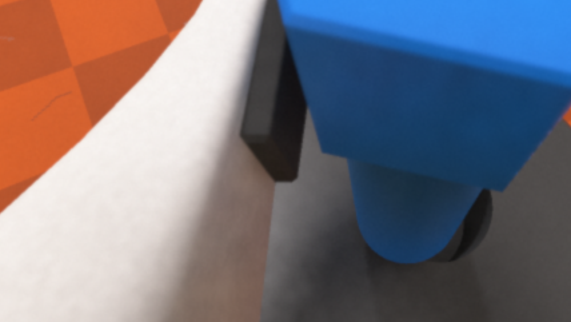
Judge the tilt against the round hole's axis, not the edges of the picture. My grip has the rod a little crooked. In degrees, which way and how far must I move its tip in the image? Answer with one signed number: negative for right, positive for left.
8°

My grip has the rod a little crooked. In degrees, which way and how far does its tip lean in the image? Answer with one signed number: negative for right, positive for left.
-8°

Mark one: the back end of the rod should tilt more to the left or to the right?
right

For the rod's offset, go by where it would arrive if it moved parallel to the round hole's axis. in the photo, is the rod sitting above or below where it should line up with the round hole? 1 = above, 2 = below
2

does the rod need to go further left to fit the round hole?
no

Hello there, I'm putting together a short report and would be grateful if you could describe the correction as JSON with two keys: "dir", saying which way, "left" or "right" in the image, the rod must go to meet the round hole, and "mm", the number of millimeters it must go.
{"dir": "right", "mm": 7.8}

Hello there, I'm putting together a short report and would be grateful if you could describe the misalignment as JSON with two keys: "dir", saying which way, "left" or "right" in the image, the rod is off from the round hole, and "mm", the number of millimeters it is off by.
{"dir": "left", "mm": 7.8}
